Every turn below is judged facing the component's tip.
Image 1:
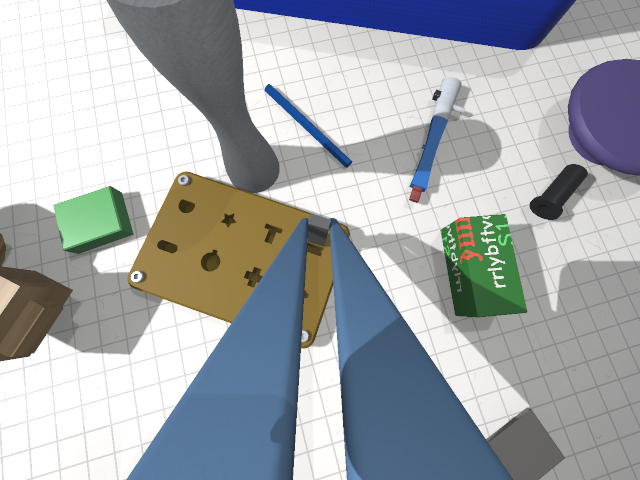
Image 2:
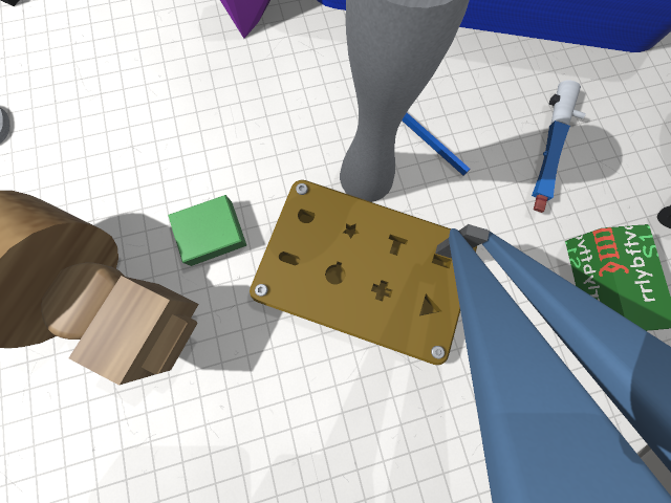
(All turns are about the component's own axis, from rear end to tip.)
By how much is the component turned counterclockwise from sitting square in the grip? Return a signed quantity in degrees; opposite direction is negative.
17
